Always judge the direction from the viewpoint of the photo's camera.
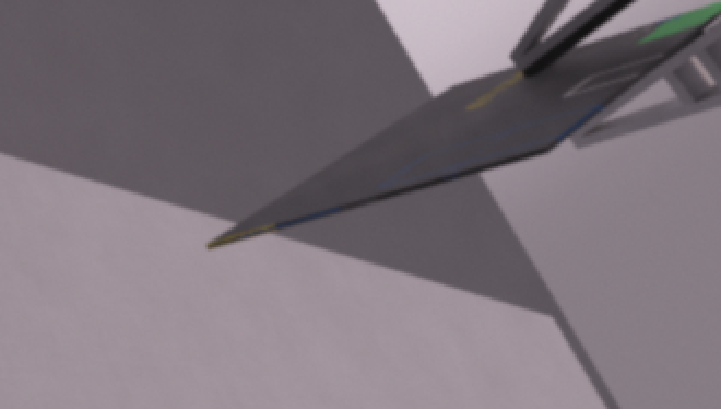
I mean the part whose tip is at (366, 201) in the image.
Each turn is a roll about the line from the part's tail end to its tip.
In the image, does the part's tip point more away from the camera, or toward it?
toward
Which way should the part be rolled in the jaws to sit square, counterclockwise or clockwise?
counterclockwise
